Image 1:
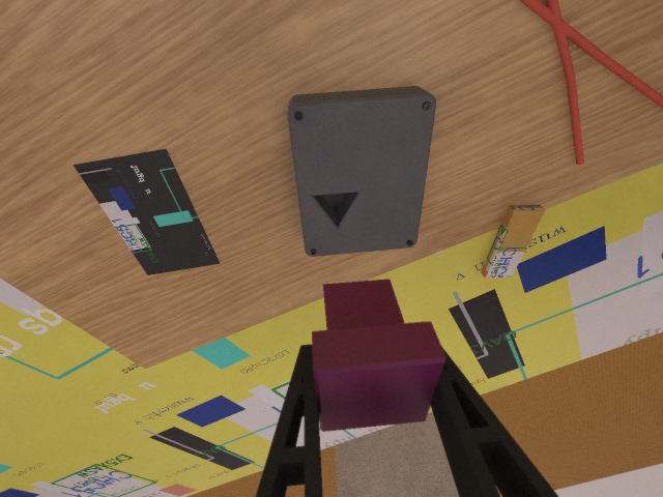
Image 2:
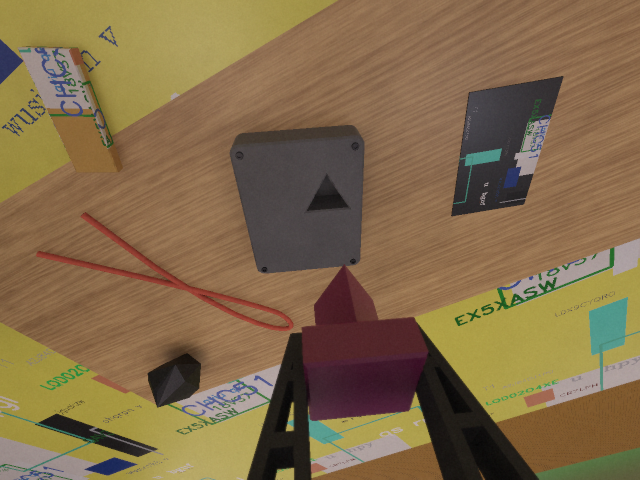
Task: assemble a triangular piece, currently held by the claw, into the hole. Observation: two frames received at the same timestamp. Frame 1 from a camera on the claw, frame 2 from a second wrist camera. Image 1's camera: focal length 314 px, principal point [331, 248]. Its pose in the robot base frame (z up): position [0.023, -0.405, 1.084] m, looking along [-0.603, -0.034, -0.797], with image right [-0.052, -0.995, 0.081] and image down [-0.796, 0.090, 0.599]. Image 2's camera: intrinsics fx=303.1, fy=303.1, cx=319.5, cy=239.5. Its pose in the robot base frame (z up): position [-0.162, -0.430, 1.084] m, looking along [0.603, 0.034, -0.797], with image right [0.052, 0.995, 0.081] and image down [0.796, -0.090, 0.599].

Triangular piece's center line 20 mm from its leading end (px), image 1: [363, 333]
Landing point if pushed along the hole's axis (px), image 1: [337, 203]
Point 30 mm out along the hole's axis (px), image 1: [342, 234]
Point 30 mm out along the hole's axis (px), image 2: [333, 226]
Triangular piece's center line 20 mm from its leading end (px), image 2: [351, 327]
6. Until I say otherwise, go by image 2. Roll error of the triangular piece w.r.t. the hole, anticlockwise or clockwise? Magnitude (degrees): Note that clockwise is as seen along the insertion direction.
1° clockwise
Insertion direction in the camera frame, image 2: [-0.08, -0.60, 0.80]
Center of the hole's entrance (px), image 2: [327, 199]
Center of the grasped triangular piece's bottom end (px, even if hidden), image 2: [343, 288]
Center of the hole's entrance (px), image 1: [336, 206]
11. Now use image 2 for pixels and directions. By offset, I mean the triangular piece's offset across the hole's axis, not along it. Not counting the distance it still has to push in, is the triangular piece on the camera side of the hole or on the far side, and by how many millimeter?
On the far side, 1.5 mm.
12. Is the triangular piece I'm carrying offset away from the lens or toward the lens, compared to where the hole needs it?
It's offset away from the lens.
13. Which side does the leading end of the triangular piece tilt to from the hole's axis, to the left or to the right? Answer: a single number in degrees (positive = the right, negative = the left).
0
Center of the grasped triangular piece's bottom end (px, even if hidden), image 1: [355, 293]
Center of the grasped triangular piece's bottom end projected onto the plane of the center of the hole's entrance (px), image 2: [326, 201]
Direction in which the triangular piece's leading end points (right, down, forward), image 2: [-0.08, -0.60, 0.80]
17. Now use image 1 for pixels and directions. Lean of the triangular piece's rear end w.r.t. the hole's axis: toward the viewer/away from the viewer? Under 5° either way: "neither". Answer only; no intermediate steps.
neither
